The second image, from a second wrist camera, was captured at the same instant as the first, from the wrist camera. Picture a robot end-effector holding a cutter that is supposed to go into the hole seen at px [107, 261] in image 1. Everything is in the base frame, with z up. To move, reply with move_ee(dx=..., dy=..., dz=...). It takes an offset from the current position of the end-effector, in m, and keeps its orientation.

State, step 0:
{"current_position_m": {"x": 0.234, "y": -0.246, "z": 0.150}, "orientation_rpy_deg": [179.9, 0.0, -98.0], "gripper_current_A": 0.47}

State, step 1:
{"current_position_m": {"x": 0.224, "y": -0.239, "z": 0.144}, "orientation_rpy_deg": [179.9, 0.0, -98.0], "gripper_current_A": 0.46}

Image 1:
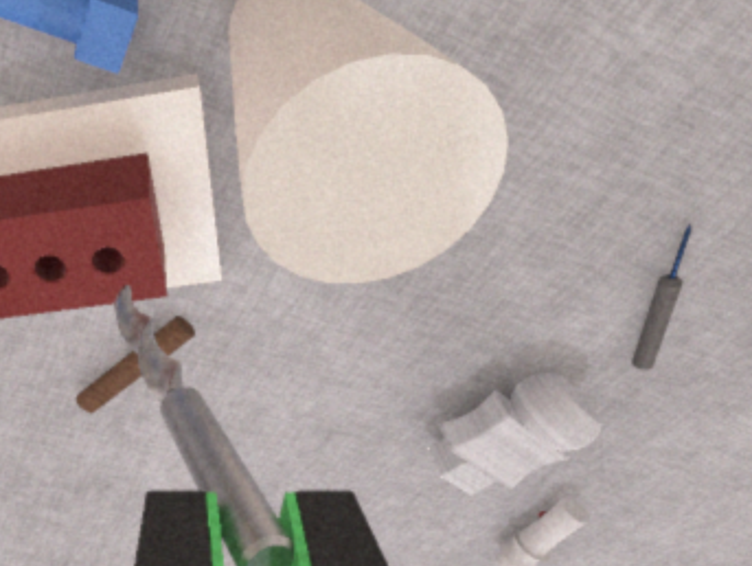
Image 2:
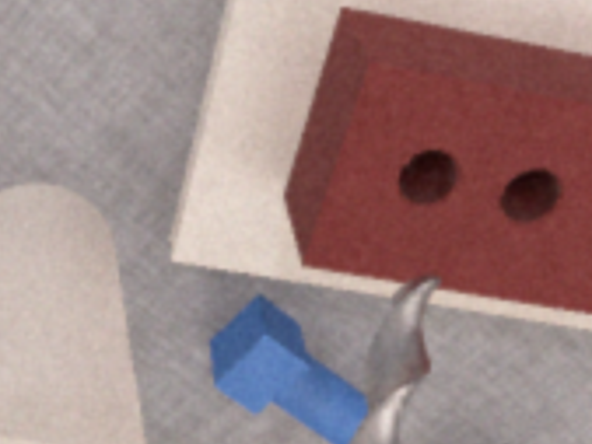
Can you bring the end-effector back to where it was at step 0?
move_ee(dx=0.010, dy=-0.007, dz=0.006)

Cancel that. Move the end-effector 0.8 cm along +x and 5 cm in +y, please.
move_ee(dx=0.008, dy=0.050, dz=0.000)

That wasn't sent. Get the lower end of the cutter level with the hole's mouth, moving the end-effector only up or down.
move_ee(dx=0.000, dy=0.000, dz=-0.028)
